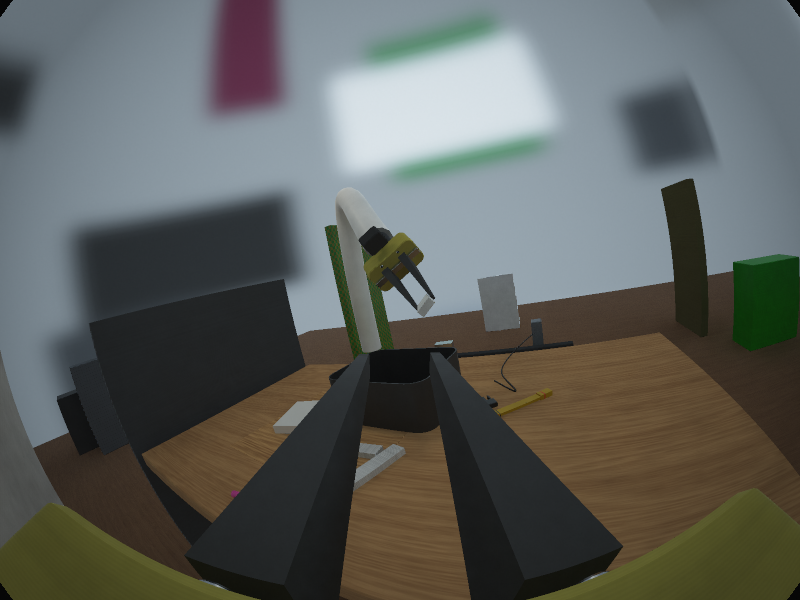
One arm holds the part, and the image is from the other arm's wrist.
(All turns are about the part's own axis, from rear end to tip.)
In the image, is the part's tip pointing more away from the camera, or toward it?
toward

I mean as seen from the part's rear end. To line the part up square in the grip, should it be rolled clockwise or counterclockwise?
counterclockwise

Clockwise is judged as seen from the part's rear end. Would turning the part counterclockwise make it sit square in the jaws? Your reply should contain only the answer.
yes

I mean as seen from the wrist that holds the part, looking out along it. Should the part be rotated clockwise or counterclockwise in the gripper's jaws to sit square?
counterclockwise

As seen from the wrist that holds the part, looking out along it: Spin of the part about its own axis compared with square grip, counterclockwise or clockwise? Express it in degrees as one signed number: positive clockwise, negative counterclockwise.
12
